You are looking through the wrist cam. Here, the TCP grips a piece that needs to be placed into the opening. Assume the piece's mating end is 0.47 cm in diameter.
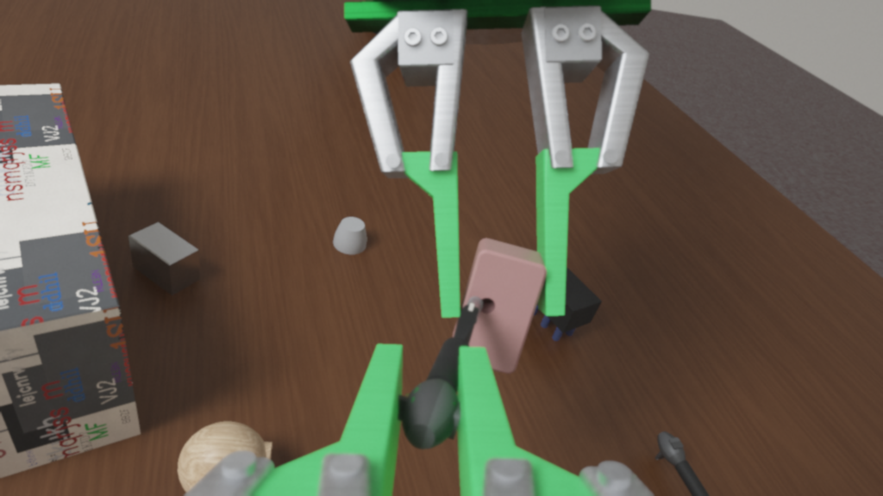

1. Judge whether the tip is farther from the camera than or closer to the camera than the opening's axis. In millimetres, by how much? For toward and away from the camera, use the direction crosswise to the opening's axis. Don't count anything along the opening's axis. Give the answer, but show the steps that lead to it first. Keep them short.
Tip at [475, 303], opening at [486, 306]
Gap along the axis ≈ 3.5 mm
Pushed straight in, it lands at [475, 299]
Its miss has a component of 6.0 px closer to the camera
Scale that way ≈ 2.99 px/mm
Offset = 6.0 / 2.99 = 2.0 mm
Answer: 2.0 mm closer

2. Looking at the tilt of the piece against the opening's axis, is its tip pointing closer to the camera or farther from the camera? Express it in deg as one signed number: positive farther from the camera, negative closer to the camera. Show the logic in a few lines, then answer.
Tip at [475, 303]
50 mm back along its center line: [444, 378]
If it were straight, that would be at [469, 378]
The difference has a component of 2.3 px farther from the camera
At about 4.0 px/mm, that's 2.3 / 4.0 = 0.6 mm
Its back end leans asin(0.6 / 50) = 1° that way, so its tip points closer to the camera
Answer: -1

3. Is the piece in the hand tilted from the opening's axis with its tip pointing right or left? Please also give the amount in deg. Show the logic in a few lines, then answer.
Tip at [475, 303]
50 mm back along its center line: [444, 378]
If it were straight, that would be at [469, 378]
The difference has a component of 24.9 px left
At about 4.39 px/mm, that's 24.9 / 4.39 = 5.7 mm
Its back end leans asin(5.7 / 50) = 7° that way, so its tip points right
Answer: 7° right
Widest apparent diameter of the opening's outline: 17 px
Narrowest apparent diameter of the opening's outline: 16 px
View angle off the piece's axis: 22°
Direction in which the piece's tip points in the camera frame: [0.20, -0.25, 0.95]
